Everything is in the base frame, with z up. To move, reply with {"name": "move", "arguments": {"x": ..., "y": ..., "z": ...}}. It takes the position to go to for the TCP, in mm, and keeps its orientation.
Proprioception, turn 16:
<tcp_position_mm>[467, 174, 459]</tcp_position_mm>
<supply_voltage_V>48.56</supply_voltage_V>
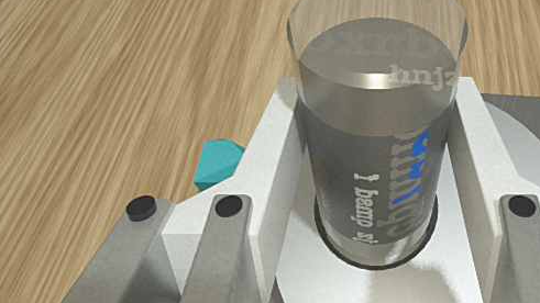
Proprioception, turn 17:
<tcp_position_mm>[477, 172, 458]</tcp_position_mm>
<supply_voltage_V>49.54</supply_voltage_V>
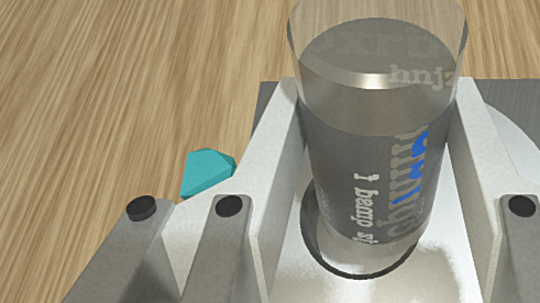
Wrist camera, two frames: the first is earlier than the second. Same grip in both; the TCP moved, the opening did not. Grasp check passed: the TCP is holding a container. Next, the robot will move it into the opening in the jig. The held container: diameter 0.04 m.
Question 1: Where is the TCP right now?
[477, 172, 458]

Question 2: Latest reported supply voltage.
49.54 V

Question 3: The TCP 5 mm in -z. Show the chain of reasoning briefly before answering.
Now at [477, 172, 458]
Move by [0, 0, -5]
x: 477 + 0 = 477
y: 172 + 0 = 172
z: 458 - 5 = 453
Answer: {"name": "move", "arguments": {"x": 477, "y": 172, "z": 453}}

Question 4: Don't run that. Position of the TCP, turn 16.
[467, 174, 459]
